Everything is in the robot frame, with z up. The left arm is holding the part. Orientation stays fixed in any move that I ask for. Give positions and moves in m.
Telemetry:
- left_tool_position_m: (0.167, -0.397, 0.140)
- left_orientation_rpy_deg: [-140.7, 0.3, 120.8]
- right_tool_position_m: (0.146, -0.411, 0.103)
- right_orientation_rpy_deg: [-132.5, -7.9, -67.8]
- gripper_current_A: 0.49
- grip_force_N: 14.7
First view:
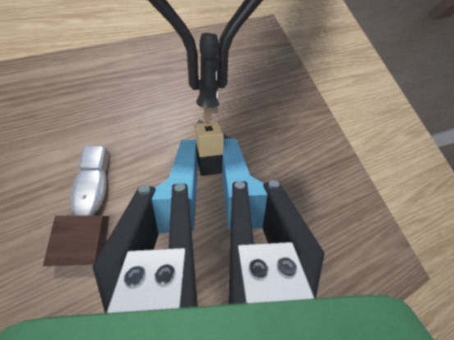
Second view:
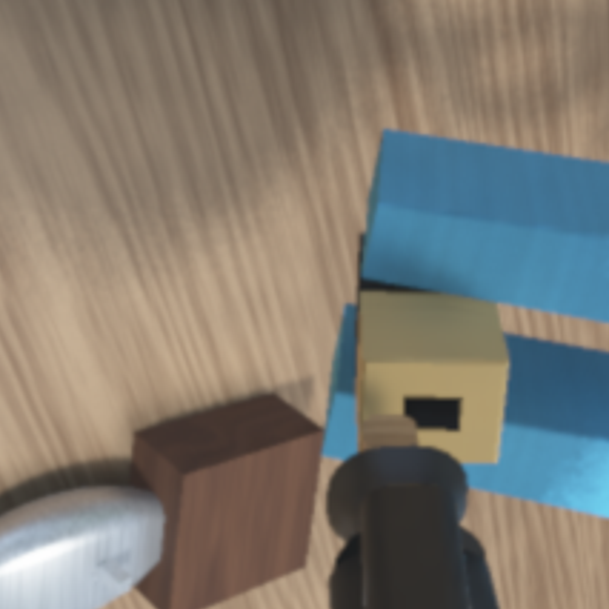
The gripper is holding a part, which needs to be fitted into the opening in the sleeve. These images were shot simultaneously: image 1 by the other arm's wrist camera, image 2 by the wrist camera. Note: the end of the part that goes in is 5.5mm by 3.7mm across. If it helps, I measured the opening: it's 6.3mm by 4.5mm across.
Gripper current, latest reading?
0.49 A
